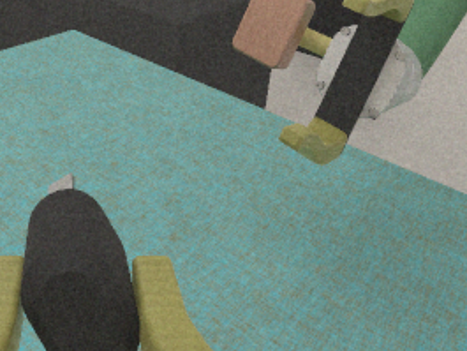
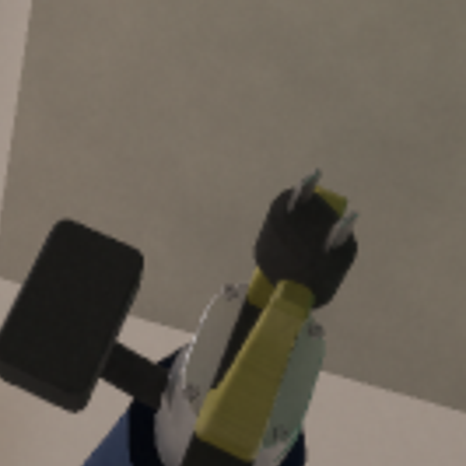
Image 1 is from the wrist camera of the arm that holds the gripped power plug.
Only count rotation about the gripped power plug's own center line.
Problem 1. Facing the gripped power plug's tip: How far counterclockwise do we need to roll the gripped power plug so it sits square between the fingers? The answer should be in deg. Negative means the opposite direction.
30

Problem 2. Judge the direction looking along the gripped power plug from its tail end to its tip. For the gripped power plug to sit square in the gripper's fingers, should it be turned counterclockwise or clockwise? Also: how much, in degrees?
30° clockwise

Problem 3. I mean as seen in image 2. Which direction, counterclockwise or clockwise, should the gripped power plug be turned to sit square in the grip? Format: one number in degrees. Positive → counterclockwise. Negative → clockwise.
30
